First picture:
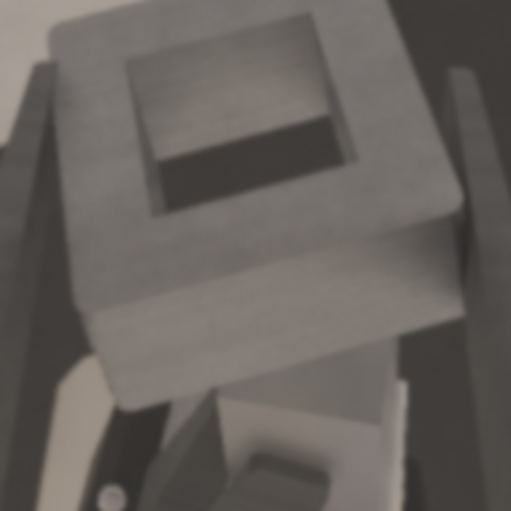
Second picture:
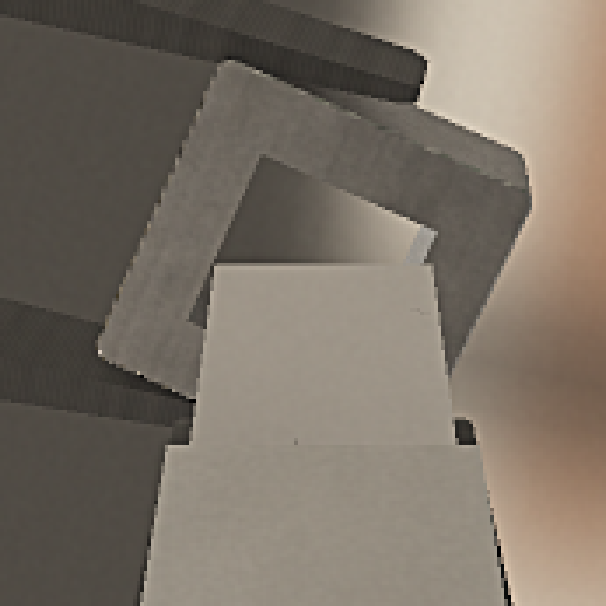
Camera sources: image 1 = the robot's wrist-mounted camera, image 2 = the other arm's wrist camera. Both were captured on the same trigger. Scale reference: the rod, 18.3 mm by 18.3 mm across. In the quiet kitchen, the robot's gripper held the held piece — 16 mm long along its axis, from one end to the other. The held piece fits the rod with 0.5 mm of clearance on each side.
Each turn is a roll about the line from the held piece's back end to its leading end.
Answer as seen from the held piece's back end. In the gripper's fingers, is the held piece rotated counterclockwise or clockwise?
counterclockwise

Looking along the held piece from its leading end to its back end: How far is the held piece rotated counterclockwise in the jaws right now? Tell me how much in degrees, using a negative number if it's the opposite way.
-12.5
